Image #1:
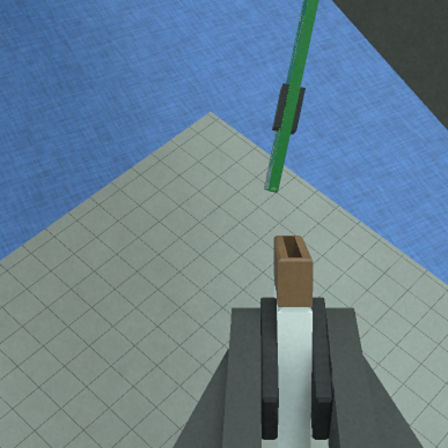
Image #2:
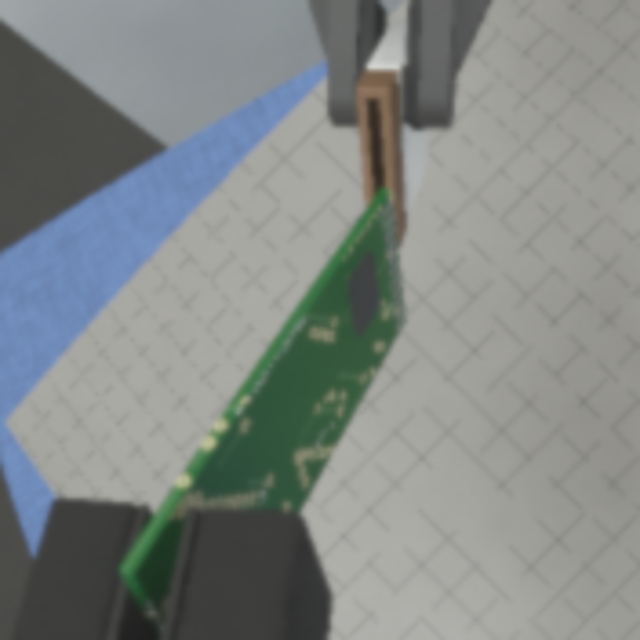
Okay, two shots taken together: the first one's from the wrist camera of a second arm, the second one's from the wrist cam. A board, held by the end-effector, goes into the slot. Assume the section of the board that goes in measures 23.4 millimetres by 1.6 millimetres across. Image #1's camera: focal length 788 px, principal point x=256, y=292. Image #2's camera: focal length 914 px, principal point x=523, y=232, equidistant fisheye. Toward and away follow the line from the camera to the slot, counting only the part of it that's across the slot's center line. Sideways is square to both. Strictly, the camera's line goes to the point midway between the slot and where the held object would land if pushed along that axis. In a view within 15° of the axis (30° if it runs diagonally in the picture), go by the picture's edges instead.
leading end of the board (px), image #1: x=270, y=191
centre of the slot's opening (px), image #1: x=291, y=245
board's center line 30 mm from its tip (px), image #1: x=308, y=10
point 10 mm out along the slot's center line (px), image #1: x=292, y=182
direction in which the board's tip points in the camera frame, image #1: [-0.21, 0.97, 0.13]
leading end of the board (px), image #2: x=394, y=256
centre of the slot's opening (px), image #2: x=378, y=172
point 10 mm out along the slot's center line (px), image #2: x=364, y=206
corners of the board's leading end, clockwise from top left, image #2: x=381, y=187, x=392, y=188, x=407, y=319, x=397, y=317
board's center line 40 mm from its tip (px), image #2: x=270, y=458
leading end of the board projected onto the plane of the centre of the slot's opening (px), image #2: x=403, y=228
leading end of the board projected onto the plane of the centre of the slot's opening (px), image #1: x=269, y=238
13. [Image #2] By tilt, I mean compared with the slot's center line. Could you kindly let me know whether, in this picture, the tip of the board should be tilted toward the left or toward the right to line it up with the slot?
The tip should be tilted toward the left.
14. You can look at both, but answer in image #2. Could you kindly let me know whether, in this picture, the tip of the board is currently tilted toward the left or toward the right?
The tip is tilted toward the right.
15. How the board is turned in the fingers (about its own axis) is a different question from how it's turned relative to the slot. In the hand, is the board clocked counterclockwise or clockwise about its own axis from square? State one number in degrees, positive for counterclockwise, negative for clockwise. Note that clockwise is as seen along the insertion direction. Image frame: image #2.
1
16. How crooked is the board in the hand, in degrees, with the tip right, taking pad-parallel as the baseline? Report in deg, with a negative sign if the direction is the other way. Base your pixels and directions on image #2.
16
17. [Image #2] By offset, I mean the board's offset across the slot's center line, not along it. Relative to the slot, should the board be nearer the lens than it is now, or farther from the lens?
Nearer
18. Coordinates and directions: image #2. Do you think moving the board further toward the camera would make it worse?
No
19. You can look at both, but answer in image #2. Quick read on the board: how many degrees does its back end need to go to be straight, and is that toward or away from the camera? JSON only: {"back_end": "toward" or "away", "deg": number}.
{"back_end": "toward", "deg": 8}
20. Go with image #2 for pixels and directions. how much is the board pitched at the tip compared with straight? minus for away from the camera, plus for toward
+8°
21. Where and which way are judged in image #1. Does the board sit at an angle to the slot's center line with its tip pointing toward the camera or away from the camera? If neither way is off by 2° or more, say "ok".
toward
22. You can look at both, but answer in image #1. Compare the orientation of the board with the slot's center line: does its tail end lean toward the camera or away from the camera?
away
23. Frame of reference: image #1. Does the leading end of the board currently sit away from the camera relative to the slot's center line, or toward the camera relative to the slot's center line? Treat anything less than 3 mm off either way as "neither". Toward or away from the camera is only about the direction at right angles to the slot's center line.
away
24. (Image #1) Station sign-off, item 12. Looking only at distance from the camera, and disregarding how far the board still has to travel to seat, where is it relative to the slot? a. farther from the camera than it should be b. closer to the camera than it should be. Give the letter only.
a
